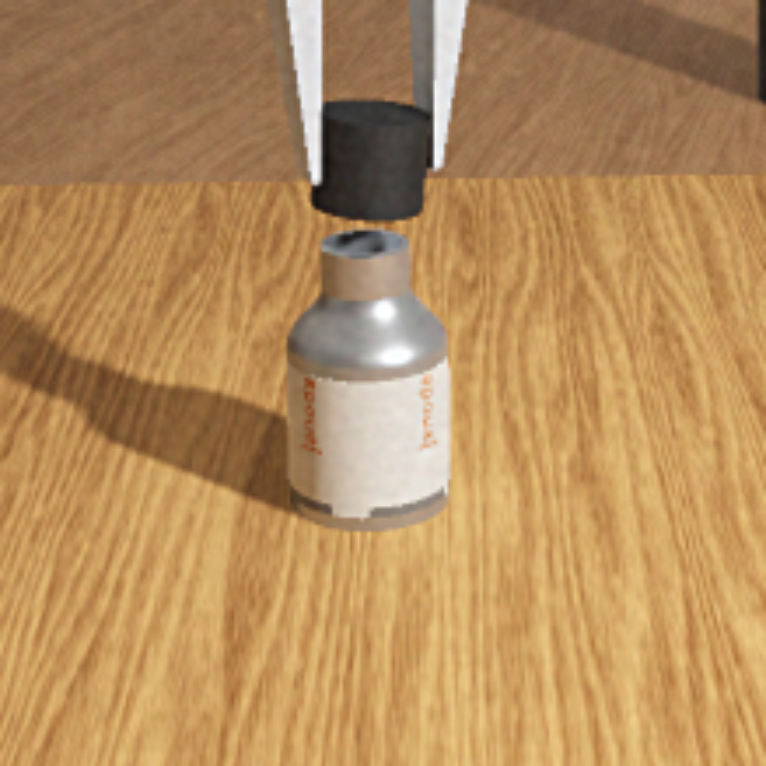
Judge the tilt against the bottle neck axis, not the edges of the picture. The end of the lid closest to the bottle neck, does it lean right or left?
It leans left.
